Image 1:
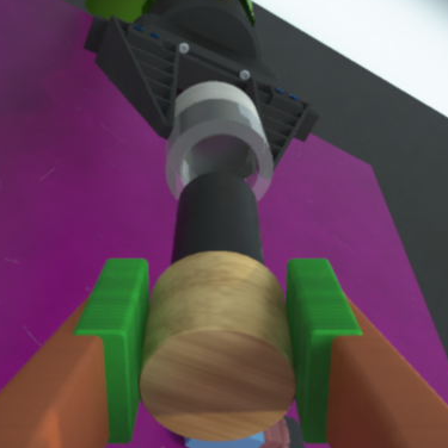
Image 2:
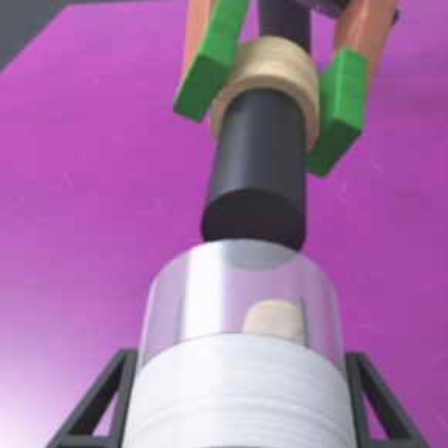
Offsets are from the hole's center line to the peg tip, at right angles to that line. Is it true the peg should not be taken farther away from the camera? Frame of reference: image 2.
Yes
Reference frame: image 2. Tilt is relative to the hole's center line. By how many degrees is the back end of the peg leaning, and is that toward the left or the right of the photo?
4°, toward the right.
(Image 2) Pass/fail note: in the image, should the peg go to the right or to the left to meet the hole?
To the left
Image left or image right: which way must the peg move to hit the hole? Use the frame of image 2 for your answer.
Image left
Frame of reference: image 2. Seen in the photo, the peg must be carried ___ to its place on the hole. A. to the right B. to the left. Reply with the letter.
B
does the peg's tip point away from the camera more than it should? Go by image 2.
no
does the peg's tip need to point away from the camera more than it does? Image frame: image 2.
yes
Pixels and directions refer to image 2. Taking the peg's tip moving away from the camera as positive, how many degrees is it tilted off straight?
-2°
